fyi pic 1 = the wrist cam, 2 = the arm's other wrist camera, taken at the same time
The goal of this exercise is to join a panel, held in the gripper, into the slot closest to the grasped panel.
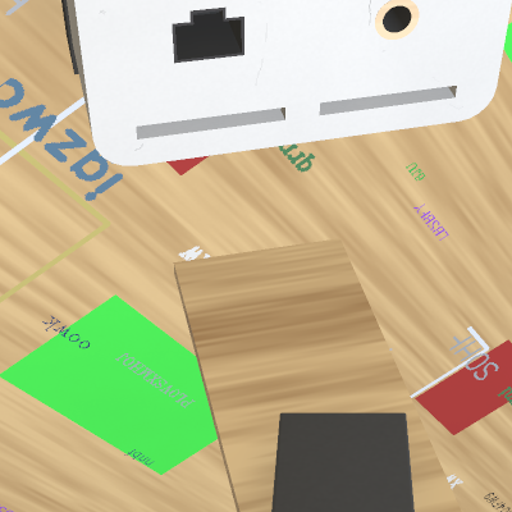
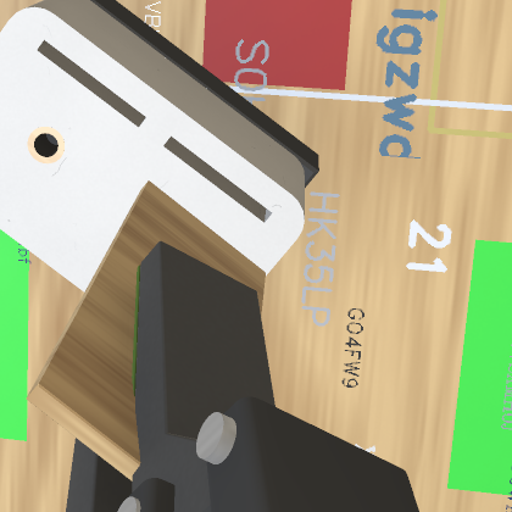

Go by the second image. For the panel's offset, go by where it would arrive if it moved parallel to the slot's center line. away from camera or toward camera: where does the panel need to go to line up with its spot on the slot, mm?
away from camera, 1.0 mm
